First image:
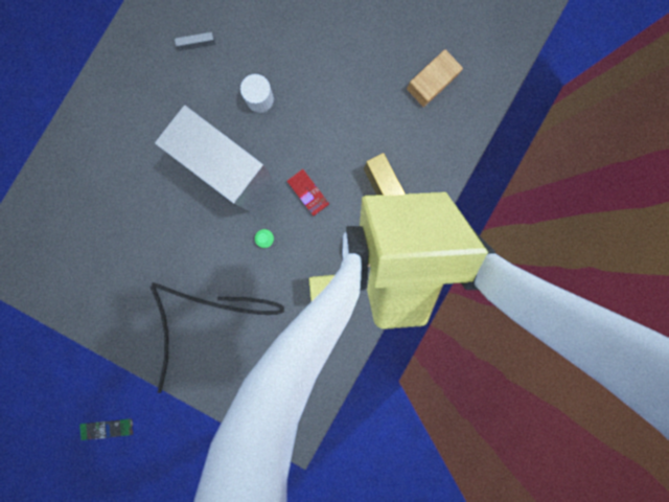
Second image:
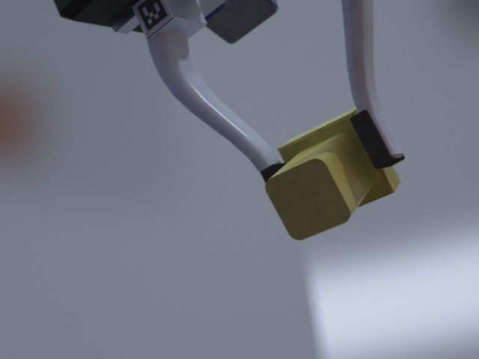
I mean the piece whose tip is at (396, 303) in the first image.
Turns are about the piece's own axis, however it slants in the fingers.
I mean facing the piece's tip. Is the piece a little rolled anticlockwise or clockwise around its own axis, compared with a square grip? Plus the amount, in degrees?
Clockwise, 5°
